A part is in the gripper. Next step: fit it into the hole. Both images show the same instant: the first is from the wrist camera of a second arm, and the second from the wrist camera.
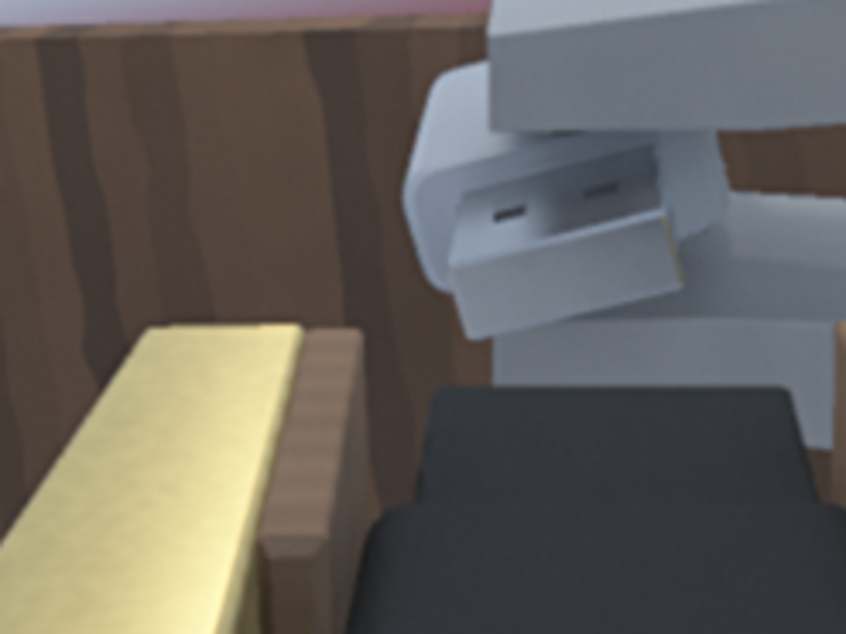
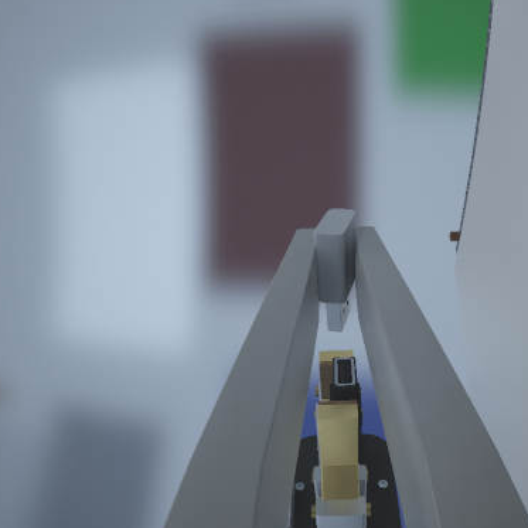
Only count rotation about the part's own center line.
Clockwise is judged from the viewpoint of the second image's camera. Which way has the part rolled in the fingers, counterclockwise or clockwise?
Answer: clockwise
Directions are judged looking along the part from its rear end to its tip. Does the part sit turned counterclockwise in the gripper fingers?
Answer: no
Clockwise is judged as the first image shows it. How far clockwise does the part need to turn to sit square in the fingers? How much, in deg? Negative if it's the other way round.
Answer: 15
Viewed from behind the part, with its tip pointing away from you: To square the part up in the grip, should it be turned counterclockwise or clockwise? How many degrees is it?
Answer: counterclockwise, 15°
